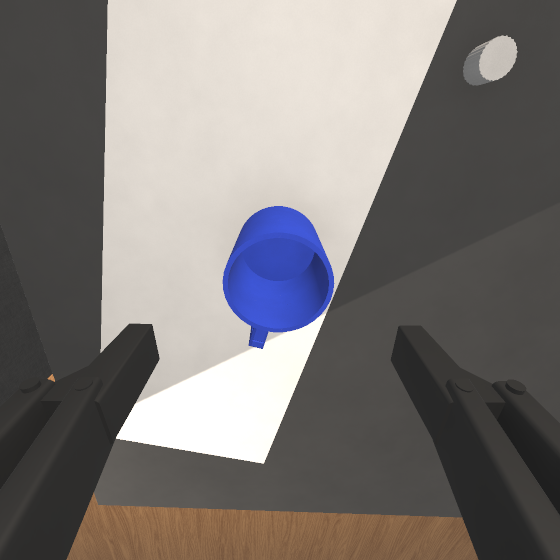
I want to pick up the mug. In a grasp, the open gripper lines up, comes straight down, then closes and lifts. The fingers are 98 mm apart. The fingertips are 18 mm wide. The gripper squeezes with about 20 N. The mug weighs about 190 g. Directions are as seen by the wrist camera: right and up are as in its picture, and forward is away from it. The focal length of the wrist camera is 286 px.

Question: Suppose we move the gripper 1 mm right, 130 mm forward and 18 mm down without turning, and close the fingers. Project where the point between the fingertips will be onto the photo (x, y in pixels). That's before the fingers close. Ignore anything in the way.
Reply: [279, 330]

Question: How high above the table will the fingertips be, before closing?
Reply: 50 mm

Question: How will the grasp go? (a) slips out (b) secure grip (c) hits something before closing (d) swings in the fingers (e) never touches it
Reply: b
